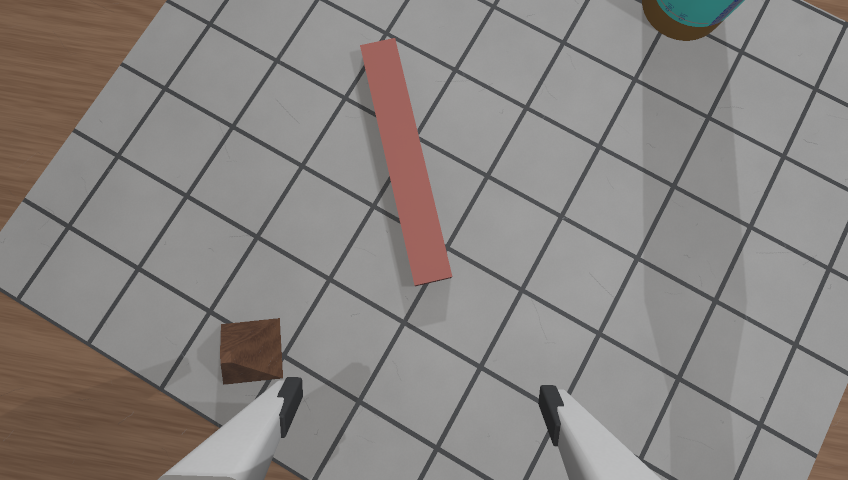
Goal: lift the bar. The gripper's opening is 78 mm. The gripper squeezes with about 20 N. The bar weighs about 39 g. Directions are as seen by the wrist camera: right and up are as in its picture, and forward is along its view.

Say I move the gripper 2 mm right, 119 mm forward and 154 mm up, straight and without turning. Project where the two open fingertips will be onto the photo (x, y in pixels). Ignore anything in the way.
(358, 61) and (491, 64)

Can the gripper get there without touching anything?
Yes.

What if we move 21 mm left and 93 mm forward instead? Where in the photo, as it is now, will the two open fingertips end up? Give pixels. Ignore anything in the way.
(309, 330) and (456, 335)

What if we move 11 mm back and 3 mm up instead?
(293, 389) and (547, 397)
